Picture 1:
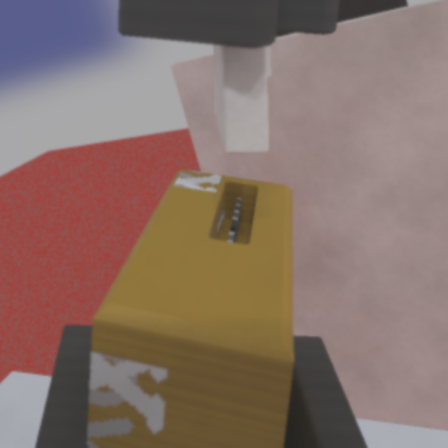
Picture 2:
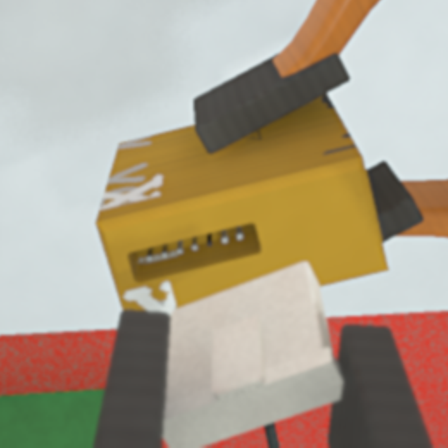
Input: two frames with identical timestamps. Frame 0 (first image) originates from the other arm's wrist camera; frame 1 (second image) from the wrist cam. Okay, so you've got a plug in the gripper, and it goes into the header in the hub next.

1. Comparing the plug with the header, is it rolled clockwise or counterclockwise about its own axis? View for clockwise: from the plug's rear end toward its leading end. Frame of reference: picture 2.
counterclockwise

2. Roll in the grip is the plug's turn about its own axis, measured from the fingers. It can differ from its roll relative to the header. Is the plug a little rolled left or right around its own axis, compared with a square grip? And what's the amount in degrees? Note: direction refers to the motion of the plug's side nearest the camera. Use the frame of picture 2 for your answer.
left, 28.6 deg

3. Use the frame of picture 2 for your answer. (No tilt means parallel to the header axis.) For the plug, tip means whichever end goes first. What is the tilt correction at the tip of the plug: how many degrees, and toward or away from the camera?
7.6° away from the camera

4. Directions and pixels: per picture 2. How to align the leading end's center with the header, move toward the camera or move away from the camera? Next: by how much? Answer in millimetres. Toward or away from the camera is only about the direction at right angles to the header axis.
away, 1.3 mm

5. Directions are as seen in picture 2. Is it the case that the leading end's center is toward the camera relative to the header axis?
yes

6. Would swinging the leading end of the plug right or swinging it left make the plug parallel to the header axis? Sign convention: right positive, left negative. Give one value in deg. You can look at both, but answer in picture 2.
-1.4

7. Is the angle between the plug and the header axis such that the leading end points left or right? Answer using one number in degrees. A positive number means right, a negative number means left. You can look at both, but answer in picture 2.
1.4

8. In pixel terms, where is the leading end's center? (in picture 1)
(238, 133)

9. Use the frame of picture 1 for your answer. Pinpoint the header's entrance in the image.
(235, 209)

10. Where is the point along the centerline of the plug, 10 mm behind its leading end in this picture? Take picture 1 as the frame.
(236, 58)

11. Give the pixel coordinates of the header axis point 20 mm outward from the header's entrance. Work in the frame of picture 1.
(248, 78)

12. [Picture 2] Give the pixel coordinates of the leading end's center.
(244, 298)

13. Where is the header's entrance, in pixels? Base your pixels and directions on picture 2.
(194, 253)

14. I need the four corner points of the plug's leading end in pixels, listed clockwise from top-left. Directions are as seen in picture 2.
(170, 309), (306, 259), (320, 286), (185, 335)

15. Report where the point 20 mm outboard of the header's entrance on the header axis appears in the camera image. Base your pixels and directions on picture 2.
(193, 340)

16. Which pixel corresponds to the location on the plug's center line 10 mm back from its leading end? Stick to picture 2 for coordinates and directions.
(248, 358)

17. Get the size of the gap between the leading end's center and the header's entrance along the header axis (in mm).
13.8 mm

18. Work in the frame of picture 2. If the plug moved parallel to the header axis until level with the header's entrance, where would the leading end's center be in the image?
(239, 243)

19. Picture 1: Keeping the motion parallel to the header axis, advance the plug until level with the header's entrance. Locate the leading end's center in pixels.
(229, 230)

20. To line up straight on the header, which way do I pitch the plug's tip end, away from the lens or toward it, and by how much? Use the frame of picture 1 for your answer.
Away from the lens, 3.4°

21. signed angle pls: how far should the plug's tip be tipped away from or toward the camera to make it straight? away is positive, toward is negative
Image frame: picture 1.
+3.4°
